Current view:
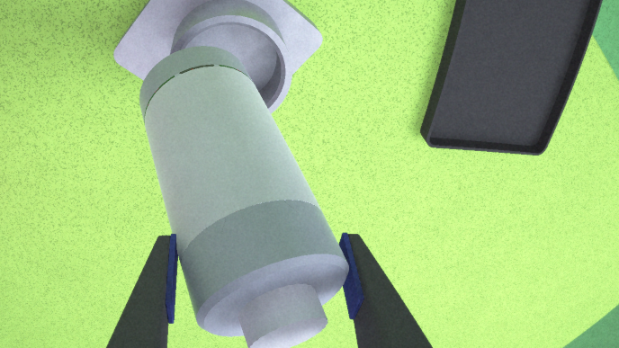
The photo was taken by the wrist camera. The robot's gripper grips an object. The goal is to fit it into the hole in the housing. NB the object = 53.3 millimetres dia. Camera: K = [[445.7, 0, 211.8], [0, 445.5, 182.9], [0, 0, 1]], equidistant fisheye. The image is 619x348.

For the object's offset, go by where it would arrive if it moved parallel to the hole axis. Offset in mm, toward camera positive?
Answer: 1.1 mm
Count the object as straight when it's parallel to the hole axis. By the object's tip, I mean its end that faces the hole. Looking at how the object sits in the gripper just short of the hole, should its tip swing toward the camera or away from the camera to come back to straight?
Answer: Its tip should swing 12° away from the camera.
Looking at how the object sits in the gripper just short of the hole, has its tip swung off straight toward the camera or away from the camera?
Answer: Its tip has swung 12° toward the camera.
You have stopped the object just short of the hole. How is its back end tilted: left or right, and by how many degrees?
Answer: Right, 15°
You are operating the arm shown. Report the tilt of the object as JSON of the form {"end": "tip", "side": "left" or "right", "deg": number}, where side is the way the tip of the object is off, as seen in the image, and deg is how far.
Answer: {"end": "tip", "side": "left", "deg": 15}
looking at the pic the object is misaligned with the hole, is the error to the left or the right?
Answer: to the left
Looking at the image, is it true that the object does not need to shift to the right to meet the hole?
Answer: No
